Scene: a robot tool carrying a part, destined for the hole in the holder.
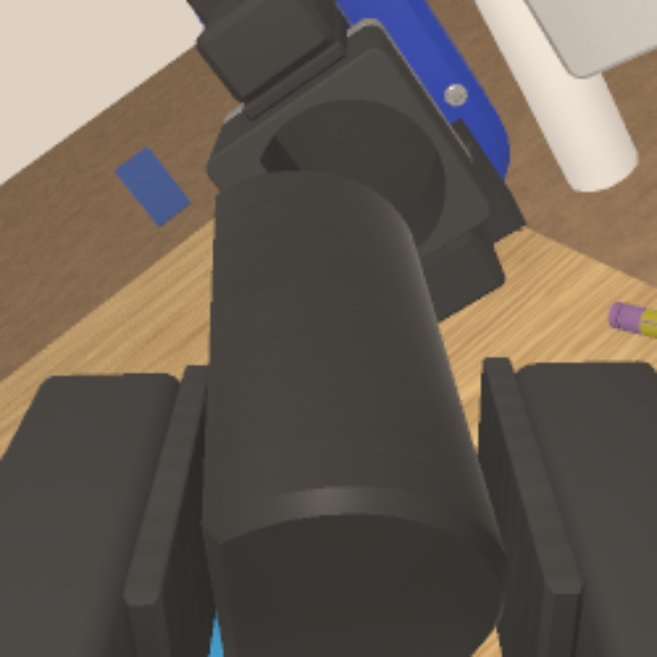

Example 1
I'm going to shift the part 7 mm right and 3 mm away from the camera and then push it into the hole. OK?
Not yet. Swing the part's tail end 6° left and 9° toward the camera, pivoting on its tip. Roll it 34° counterclockwise, as seen from its tail end. Then make that move, and guide it straight in.
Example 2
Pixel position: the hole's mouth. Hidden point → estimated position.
(350, 191)
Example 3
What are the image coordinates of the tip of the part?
(295, 269)
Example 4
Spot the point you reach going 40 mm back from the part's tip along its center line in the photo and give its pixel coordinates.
(323, 580)
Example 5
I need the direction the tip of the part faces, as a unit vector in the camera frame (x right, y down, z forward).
[-0.11, -0.55, 0.83]
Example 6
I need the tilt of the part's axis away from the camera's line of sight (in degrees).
37°
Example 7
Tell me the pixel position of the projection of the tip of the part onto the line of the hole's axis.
(354, 294)
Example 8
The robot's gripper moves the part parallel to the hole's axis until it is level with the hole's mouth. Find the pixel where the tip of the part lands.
(305, 171)
